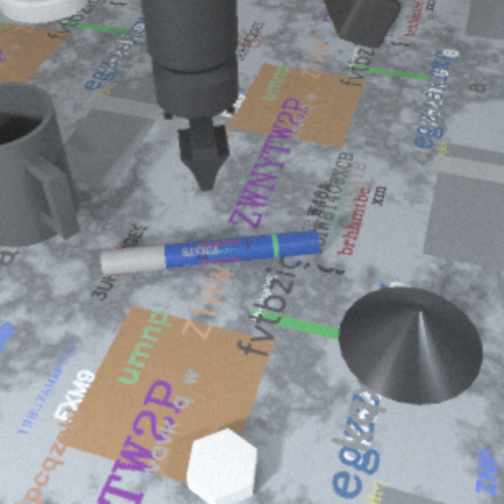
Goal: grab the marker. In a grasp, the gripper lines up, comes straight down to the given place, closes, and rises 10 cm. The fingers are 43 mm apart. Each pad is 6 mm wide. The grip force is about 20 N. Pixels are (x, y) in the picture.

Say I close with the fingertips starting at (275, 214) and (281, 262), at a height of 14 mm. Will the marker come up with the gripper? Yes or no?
No
